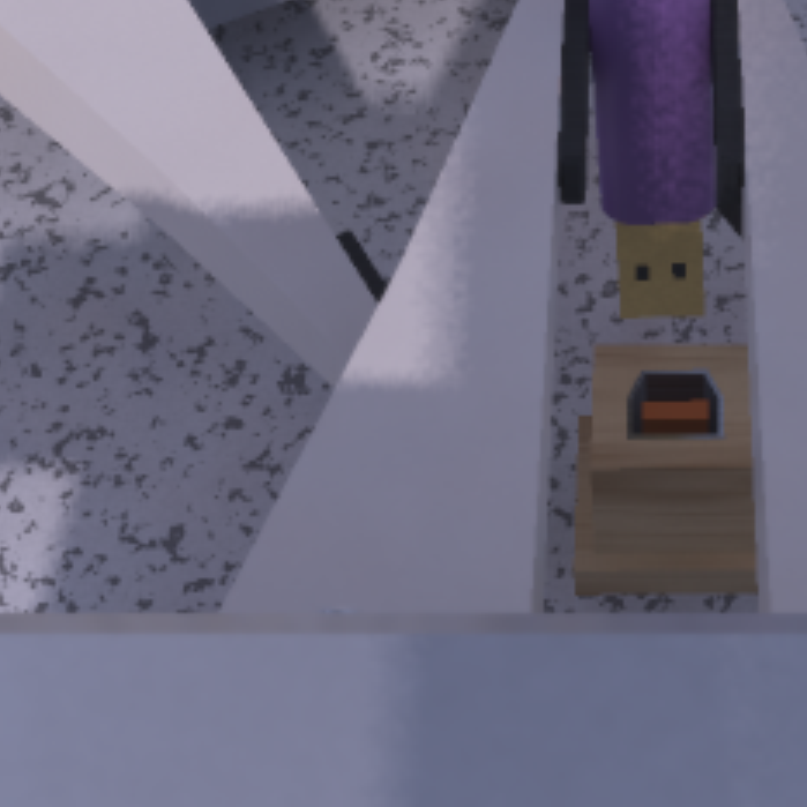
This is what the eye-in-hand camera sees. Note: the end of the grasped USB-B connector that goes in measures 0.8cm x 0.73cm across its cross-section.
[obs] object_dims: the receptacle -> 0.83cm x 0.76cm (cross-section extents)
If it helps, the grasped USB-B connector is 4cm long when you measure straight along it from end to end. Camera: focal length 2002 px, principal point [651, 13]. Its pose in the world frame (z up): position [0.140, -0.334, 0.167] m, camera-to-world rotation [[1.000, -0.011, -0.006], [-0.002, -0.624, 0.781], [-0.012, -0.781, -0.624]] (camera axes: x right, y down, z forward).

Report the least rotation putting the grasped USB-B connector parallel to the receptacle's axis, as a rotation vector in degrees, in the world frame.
[8, 1, 0]
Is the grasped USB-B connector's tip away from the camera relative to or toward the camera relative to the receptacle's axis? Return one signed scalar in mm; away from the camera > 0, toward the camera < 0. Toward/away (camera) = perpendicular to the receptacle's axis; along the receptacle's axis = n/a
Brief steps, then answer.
Leading end at [662, 294], receptacle at [675, 404]
Gap along the axis ≈ 8.3 mm
Pushed straight in, it lands at [663, 352]
Its miss has a component of 51.9 px away from the camera
Scale that way ≈ 7.81 px/mm
Offset = 51.9 / 7.81 = 6.6 mm
Answer: 6.6
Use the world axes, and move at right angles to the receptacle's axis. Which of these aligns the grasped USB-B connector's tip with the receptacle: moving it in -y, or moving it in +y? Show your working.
Move right ≈ 1.1 mm, along [1.00, 0.00, 0.00]
Move away from the camera ≈ -6.6 mm, along [0.00, 1.00, 0.00]
y: 1.1 × 0.0 + -6.6 × 1.0 = -6.6 mm
Answer: -y
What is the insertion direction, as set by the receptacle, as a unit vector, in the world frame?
[0.00, 0.00, -1.00]
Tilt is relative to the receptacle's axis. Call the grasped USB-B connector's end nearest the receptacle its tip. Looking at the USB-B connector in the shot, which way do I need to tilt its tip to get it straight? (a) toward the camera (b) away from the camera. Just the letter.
b
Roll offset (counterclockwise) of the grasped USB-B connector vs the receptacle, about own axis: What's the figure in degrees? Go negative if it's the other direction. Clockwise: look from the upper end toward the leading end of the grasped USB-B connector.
0
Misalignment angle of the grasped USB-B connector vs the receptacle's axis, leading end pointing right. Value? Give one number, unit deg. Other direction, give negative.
1
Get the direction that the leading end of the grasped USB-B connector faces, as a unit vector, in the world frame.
[0.02, -0.14, -0.99]
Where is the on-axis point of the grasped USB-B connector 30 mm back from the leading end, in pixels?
[651, 30]
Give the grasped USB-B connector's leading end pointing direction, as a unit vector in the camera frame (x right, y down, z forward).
[0.04, 0.86, 0.51]
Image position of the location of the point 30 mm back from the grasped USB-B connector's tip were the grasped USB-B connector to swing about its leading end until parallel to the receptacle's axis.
[659, 57]
